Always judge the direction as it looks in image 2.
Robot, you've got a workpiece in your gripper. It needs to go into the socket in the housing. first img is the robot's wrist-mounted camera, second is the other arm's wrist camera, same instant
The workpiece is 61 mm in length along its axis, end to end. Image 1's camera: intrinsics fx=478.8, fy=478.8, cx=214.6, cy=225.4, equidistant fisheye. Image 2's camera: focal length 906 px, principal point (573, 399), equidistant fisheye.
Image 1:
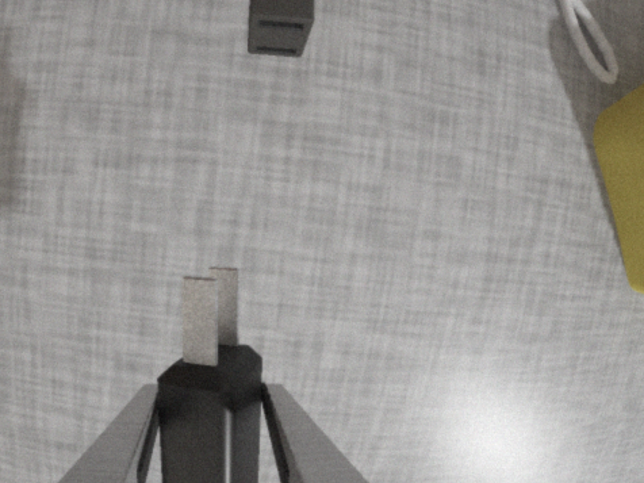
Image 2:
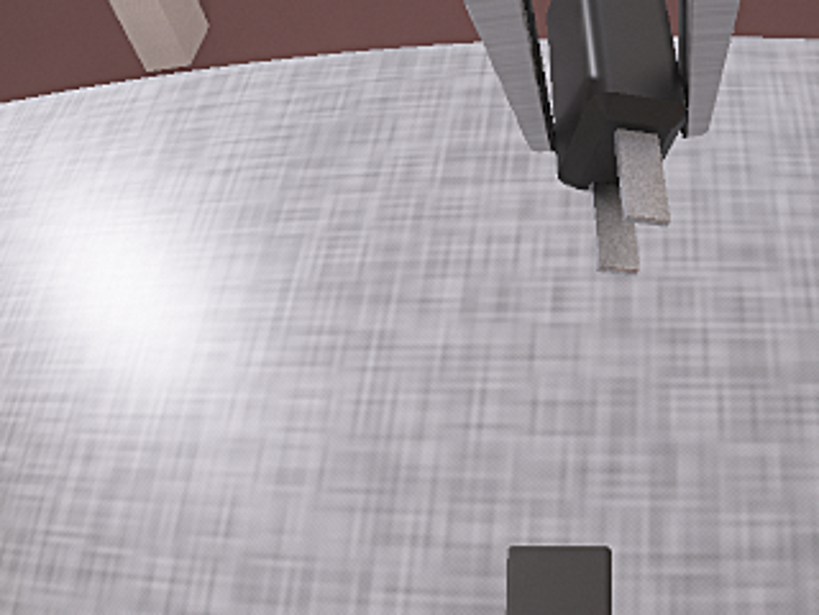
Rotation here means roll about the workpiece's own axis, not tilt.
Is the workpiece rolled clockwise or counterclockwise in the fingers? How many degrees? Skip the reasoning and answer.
clockwise, 21°
